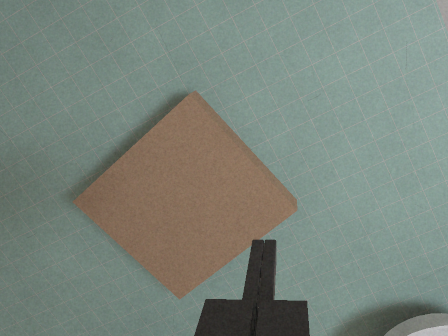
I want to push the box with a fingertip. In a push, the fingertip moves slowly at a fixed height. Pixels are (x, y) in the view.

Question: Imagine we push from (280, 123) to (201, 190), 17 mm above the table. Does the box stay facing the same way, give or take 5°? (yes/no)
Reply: yes
